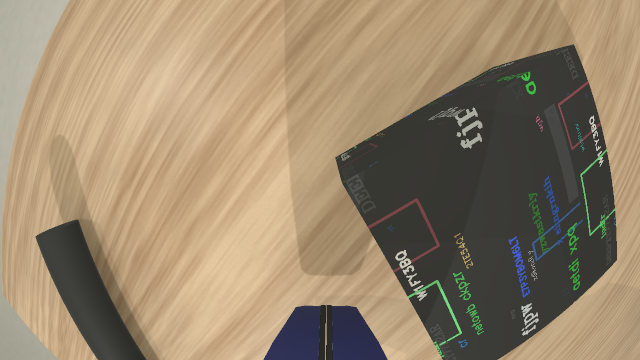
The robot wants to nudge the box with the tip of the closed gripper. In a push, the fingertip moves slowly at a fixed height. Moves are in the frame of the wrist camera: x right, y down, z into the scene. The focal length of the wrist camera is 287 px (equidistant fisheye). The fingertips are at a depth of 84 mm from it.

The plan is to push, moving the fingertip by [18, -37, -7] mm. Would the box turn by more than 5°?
Yes.

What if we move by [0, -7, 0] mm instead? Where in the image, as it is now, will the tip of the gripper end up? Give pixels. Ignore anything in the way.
[326, 293]
